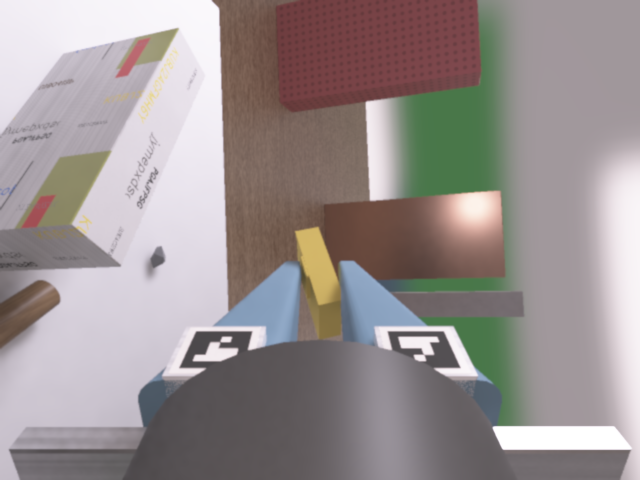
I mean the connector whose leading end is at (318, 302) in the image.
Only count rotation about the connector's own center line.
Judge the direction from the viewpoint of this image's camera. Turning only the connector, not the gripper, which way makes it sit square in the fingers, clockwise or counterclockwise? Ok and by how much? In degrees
15.0° clockwise
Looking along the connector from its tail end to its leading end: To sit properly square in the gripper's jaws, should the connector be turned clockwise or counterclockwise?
Clockwise
